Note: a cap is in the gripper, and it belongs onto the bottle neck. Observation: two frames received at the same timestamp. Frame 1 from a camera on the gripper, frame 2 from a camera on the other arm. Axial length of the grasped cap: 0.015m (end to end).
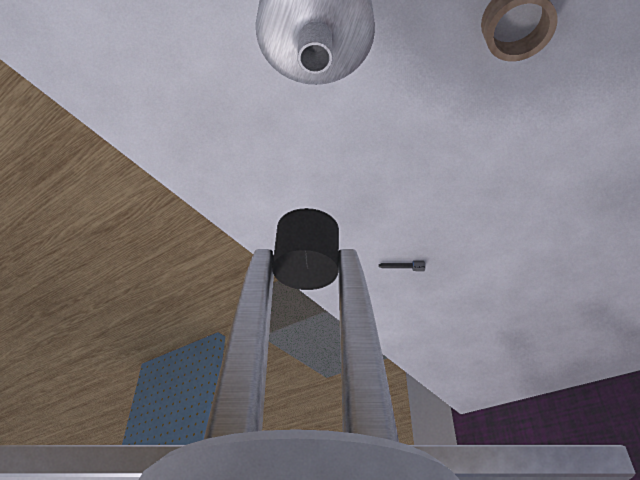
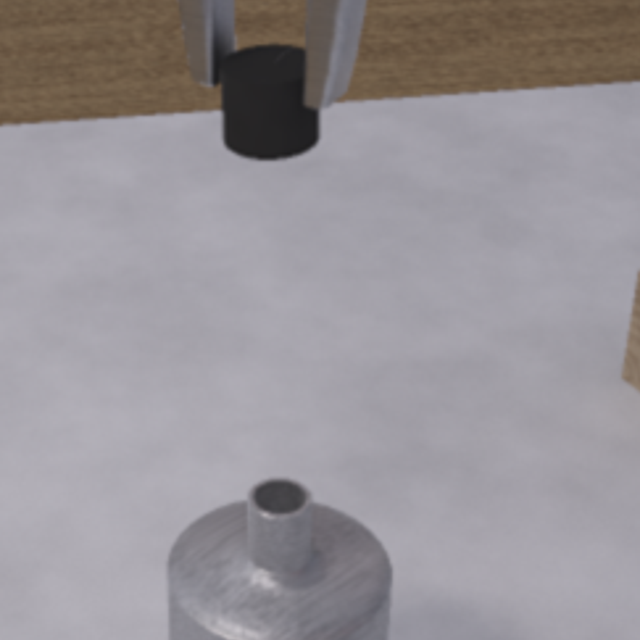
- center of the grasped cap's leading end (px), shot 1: (308, 228)
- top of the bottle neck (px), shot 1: (315, 58)
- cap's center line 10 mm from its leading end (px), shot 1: (306, 257)
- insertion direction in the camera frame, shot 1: [0.00, -0.76, 0.65]
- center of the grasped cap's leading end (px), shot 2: (271, 139)
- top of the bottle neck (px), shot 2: (279, 497)
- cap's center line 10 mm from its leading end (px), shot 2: (270, 88)
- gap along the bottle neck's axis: 84.2 mm
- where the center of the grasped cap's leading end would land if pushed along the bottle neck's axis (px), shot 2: (267, 502)
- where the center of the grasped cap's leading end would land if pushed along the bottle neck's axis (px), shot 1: (311, 65)
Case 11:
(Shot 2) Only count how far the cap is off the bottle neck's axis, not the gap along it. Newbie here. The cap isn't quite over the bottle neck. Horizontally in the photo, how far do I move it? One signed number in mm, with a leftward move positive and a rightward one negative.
-2.6 mm
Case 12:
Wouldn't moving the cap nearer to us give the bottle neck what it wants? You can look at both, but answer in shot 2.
No
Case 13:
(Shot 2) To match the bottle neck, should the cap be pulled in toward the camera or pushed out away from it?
Pushed out
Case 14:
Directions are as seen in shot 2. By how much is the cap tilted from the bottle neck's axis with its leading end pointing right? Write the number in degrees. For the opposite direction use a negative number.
2
